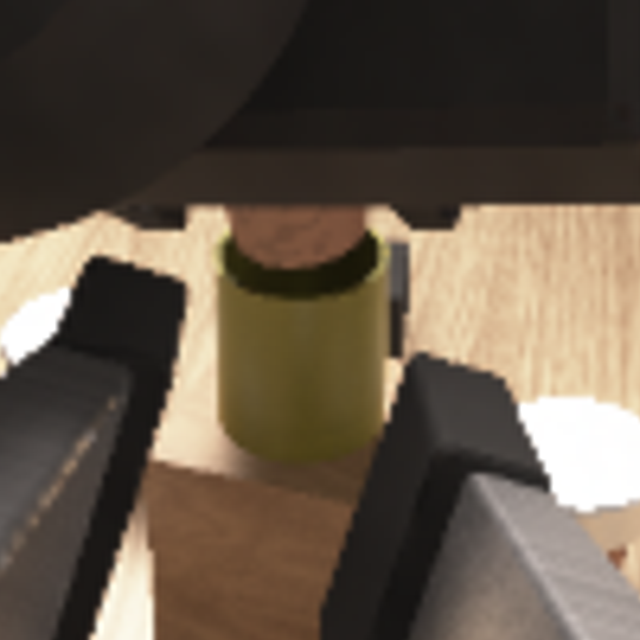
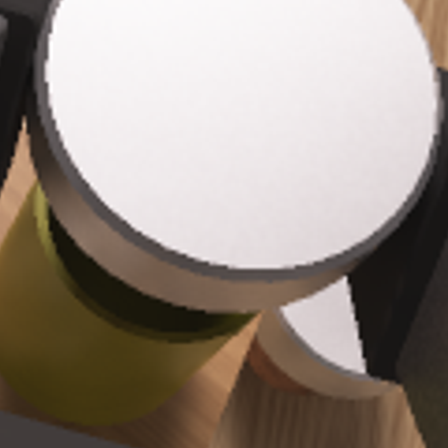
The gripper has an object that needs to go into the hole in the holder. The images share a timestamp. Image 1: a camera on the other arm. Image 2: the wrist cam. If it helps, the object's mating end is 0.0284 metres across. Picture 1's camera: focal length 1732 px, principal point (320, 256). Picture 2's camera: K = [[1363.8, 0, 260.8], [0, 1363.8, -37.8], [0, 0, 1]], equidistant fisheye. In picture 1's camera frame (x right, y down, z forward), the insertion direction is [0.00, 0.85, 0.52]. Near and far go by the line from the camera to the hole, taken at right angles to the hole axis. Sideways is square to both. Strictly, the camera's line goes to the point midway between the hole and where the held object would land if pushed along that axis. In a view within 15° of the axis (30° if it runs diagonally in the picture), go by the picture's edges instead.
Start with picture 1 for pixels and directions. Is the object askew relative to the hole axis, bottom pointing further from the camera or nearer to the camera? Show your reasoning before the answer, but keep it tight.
If it were straight, the object would be seen about 60° from end-on
It's seen about 54° from end-on
Its back end leans 60 - 54 = 6° nearer to the camera, so its bottom points further from the camera
=> further
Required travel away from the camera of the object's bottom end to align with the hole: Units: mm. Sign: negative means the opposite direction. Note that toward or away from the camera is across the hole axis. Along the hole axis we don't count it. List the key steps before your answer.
Picture 1: bottom at (301, 224), hole at (300, 252)
Picture 2: bottom at (181, 196), hole at (165, 217)
Let g be the gap along the axis, d the offset away from picture 1's camera, and s the offset to the right in picture 1
s ≈ 0.1 mm
In picture 1 it looks 5.0 mm out along the axis: 0.85 g + 0.52 d = 5.0
In picture 2 it looks 0.0 mm across the axis (right is positive): -0.51 d + 0.86 s = 0.0
Solving: g = 5.8 mm, d = 0.2 mm
=> -0.2
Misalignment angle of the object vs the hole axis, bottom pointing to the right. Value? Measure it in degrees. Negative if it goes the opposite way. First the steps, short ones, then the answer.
Bottom at (301, 224)
10 mm back along its center line: (293, 179)
If it were straight, that would be at (300, 175)
The difference has a component of 7.3 px to the left
At about 5.72 px/mm, that's 7.3 / 5.72 = 1.3 mm
Its back end leans asin(1.3 / 10) = 7° that way, so its bottom points to the right
=> 7
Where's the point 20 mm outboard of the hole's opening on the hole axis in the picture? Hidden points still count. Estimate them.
(300, 154)
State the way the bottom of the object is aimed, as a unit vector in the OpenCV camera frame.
[0.13, 0.78, 0.61]
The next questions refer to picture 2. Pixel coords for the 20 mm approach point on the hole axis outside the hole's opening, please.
(222, 142)
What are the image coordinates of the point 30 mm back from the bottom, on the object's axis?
(239, 91)
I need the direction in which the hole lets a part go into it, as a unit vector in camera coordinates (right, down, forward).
[-0.36, 0.56, 0.75]
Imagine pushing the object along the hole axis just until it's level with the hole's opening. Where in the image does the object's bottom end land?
(166, 216)
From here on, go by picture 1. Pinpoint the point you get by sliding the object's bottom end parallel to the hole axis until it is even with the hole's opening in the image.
(301, 252)
